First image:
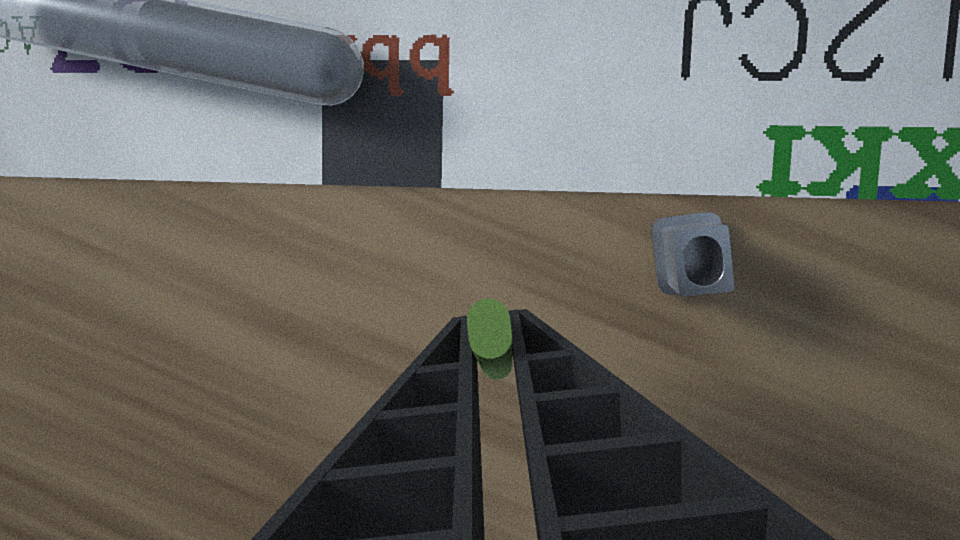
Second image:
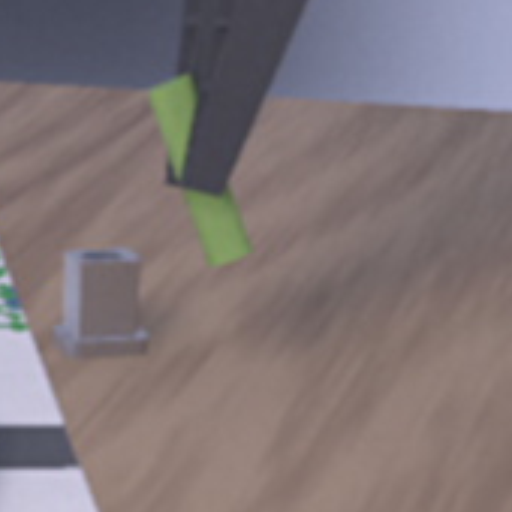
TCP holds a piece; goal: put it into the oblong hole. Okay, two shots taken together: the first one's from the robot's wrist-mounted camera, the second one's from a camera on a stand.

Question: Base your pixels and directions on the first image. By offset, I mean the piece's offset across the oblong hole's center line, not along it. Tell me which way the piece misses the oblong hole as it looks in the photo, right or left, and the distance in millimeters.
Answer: Left, 38.5 millimeters

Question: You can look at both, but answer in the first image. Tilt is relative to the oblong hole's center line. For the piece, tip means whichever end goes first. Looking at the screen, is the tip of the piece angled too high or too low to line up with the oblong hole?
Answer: Too low

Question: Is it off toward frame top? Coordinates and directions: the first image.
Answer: No

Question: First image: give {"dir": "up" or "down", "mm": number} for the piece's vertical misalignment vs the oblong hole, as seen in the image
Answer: {"dir": "down", "mm": 17.9}

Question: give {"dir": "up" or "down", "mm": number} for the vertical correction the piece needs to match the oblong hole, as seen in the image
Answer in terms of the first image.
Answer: {"dir": "up", "mm": 17.9}

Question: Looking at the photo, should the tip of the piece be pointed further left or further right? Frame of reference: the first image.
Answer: It should be pointed further right.

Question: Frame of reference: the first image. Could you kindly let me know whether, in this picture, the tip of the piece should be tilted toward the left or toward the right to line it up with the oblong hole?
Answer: The tip should be tilted toward the right.

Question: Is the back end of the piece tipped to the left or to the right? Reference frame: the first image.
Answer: right
